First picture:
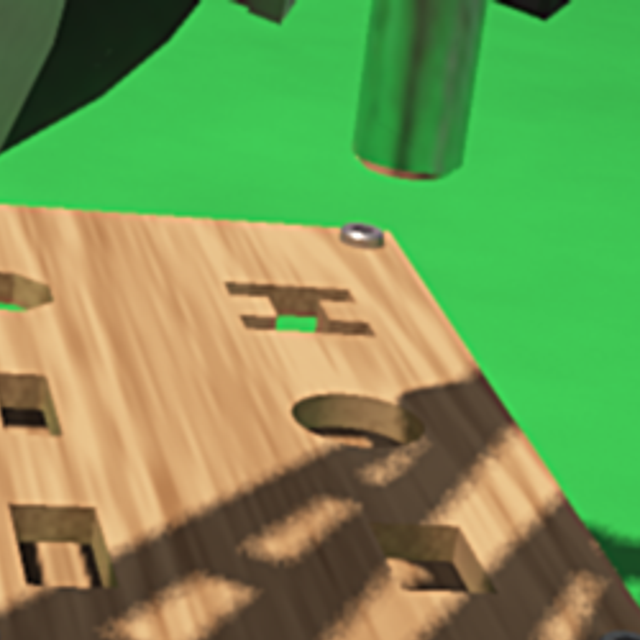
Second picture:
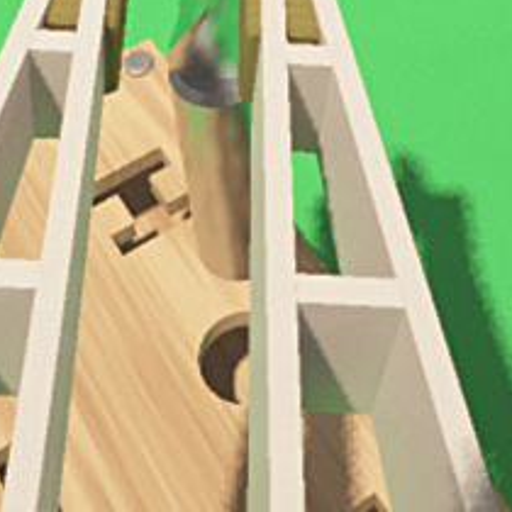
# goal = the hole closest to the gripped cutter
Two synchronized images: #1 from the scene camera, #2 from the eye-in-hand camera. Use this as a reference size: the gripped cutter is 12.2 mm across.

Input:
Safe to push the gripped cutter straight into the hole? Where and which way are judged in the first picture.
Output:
Yes. It's lined up and straight, so push it straight in.
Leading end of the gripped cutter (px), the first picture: (405, 166)
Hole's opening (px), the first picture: (358, 419)
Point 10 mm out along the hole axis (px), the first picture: (370, 337)
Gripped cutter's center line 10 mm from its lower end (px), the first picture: (418, 75)
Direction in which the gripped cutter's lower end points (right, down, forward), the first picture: [-0.14, 0.89, 0.44]
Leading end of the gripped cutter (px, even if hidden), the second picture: (239, 247)
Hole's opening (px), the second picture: (245, 356)
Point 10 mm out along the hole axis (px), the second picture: (241, 322)
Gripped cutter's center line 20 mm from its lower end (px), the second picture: (228, 161)
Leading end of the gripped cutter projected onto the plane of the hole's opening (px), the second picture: (252, 356)
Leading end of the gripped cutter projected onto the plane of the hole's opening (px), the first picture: (366, 422)
